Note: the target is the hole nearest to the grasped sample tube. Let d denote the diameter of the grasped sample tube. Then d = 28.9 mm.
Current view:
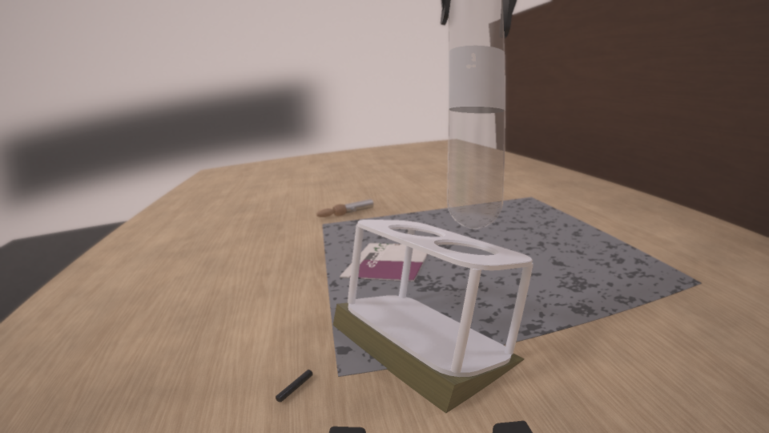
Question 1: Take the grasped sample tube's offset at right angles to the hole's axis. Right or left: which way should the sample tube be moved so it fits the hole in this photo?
left
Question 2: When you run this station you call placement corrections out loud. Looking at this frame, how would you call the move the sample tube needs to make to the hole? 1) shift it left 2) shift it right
1
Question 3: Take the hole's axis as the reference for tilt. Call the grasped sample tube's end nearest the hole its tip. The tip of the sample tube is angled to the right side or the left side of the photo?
It is angled to the right side.
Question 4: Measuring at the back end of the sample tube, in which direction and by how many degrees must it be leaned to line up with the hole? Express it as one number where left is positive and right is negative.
-6°
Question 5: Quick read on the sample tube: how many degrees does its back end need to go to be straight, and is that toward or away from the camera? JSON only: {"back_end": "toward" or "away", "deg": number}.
{"back_end": "away", "deg": 2}
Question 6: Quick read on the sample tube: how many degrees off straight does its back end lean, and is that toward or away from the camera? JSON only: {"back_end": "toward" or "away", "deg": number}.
{"back_end": "toward", "deg": 2}
